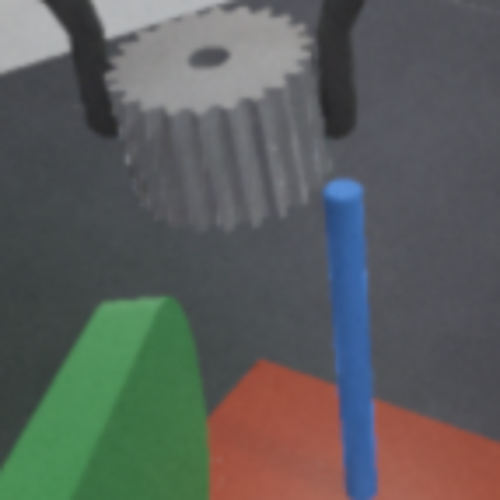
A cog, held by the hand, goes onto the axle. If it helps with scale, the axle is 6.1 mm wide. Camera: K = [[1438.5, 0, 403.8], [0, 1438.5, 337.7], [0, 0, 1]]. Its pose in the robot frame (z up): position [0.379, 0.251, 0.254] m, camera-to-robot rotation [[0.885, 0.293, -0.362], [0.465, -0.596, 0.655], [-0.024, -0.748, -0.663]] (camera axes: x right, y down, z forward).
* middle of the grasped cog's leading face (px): (233, 173)
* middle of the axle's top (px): (342, 188)
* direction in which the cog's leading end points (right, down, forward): [0.10, 0.75, 0.65]
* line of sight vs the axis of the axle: 54°
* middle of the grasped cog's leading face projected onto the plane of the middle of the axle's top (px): (235, 185)
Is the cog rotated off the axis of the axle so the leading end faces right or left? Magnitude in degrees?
right, 4°
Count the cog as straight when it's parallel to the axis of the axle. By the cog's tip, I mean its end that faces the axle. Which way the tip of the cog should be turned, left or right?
It should be turned to the left.
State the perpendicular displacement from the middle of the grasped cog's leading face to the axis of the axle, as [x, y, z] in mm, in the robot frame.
[15.7, 6.5, 0.0]
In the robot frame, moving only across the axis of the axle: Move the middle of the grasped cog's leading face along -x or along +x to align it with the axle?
+x
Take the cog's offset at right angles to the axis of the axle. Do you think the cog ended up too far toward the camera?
No
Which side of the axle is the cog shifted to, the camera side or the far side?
The far side, 3 mm.
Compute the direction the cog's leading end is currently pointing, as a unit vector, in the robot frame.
[0.08, 0.03, -1.00]
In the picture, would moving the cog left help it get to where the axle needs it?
No
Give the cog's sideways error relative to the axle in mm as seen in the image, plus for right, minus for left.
-17 mm
